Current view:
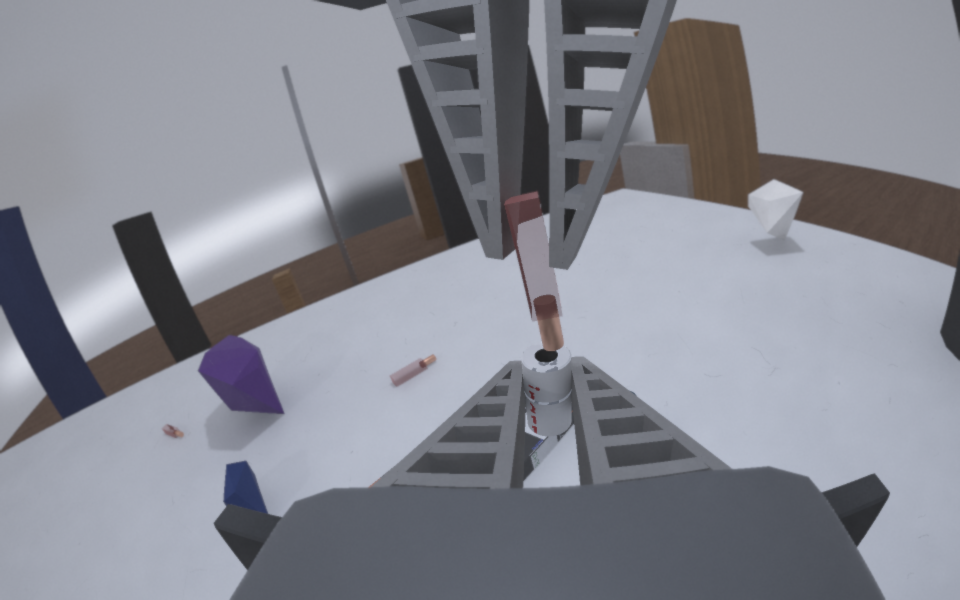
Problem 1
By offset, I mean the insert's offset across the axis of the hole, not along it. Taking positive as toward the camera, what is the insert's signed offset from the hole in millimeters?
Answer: +2 mm
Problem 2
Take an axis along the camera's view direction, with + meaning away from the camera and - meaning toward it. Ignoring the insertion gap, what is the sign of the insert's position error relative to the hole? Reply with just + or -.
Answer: -
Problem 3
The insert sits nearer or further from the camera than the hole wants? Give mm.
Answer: Nearer, 2 mm.
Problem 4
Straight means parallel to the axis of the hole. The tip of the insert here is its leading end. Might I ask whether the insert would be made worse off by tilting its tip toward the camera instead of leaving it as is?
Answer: Yes
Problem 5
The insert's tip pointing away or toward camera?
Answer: toward
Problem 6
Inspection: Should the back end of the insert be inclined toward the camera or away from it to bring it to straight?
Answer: The back end should be inclined 4° toward the camera.
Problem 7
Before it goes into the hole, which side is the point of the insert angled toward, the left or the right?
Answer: It's angled toward the right.
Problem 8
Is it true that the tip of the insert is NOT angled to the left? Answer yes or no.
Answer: yes
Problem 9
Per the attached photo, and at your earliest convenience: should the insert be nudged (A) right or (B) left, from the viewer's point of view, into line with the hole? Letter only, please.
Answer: B
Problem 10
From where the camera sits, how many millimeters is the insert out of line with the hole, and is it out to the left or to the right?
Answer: 2 mm, to the right
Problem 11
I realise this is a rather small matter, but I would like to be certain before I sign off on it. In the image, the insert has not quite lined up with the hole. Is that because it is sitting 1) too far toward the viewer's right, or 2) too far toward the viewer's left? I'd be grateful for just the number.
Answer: 1
